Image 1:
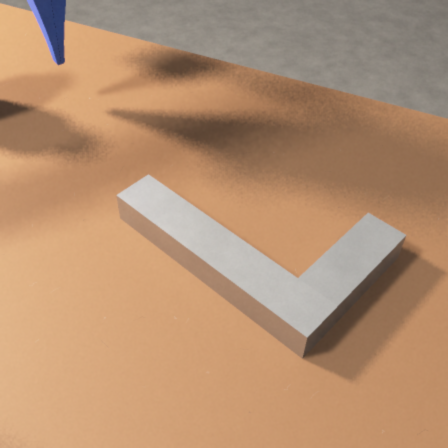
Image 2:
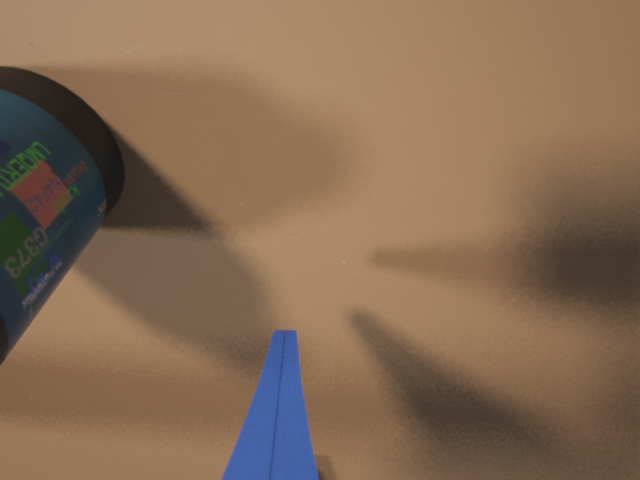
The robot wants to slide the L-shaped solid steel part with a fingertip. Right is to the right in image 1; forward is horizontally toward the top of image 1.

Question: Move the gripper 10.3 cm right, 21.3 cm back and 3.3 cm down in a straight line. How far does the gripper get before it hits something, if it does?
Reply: About 14.0 cm
